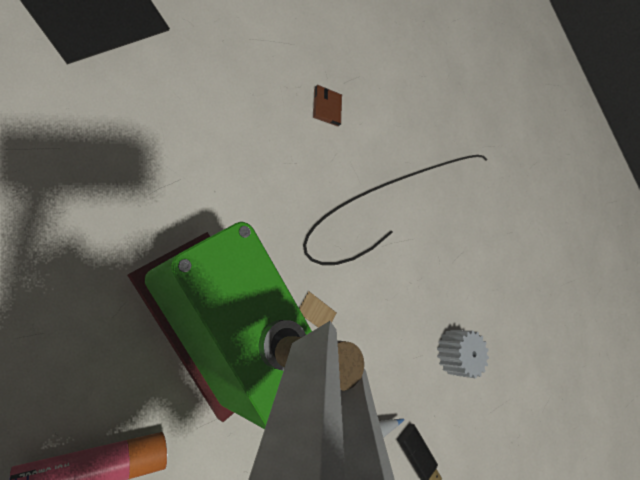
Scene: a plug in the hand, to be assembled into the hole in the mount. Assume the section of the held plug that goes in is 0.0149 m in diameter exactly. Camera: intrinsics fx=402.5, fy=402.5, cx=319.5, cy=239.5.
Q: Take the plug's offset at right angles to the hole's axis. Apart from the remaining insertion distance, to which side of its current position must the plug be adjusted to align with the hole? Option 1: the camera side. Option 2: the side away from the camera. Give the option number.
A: 2
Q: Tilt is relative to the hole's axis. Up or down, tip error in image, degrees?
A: Up 2°
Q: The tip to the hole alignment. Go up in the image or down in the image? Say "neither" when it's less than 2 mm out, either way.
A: up
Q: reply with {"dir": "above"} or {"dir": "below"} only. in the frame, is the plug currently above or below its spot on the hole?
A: {"dir": "below"}
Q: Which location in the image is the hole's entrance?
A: (286, 345)
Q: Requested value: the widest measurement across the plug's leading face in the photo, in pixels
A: 32 px
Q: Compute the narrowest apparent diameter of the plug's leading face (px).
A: 27 px
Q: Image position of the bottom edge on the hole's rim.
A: (283, 362)
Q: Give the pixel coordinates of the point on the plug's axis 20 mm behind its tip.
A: (312, 357)
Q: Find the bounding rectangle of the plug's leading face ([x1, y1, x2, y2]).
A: [275, 336, 302, 367]
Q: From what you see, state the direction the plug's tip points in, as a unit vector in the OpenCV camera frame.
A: [-0.51, 0.13, 0.85]
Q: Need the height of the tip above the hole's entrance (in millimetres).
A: 8.1 mm
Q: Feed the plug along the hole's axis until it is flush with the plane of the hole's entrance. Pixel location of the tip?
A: (280, 350)
